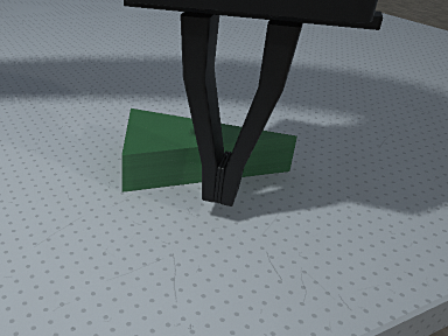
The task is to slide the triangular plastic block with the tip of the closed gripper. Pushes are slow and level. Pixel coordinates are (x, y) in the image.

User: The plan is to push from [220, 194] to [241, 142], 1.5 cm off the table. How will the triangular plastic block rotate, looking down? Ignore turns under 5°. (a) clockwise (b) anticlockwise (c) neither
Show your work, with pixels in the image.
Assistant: In the image, it goes mostly up.
The center of mass is at [181, 149].
The push's line passes right of the center of mass.
Pushing up, right of the center of mass, turns it counterclockwise.
Answer: b
